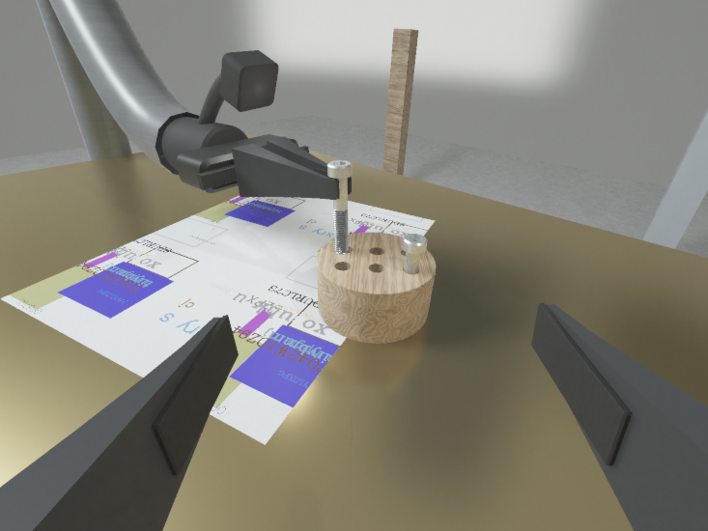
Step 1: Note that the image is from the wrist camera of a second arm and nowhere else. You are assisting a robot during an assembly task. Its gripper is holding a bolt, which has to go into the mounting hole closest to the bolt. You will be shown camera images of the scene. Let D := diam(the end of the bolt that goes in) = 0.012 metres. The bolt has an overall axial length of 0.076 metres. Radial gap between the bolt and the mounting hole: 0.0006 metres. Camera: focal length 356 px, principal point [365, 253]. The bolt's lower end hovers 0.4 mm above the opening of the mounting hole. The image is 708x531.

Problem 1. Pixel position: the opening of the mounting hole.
[345, 249]

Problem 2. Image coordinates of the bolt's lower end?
[341, 251]

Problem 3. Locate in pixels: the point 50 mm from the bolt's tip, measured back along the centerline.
[340, 195]

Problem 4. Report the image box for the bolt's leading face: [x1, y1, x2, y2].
[335, 247, 348, 254]

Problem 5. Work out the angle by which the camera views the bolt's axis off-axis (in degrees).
60°

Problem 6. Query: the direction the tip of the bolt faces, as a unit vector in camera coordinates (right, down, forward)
[-0.01, 0.86, 0.50]

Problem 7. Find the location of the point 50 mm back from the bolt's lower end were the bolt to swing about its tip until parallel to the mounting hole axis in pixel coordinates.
[342, 196]

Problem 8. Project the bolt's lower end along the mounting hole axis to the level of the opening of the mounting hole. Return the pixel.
[341, 251]
